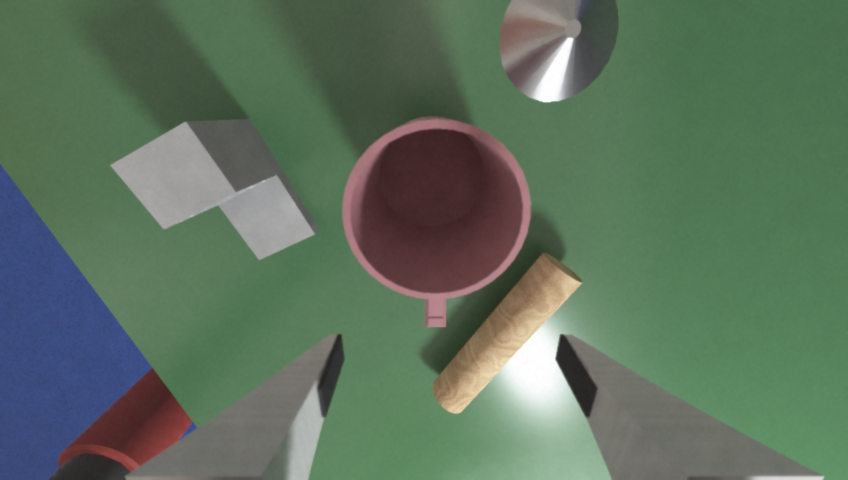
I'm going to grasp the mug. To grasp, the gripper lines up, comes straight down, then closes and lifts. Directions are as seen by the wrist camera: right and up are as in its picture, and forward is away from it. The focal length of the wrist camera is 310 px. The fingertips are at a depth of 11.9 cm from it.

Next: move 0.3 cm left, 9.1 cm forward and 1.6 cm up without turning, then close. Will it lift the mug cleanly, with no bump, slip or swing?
Yes.

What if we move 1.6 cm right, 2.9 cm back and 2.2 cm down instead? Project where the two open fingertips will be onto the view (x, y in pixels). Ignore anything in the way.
(373, 454) and (655, 454)

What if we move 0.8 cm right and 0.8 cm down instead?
(363, 368) and (577, 368)

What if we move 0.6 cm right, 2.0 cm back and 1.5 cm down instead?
(346, 414) and (602, 414)

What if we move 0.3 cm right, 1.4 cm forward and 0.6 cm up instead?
(358, 321) and (549, 321)

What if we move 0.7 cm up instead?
(343, 327) and (556, 327)

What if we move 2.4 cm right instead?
(405, 346) and (618, 346)

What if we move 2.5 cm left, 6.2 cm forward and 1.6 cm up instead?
(328, 282) and (468, 282)

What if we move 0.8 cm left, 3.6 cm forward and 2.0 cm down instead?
(346, 361) and (510, 361)
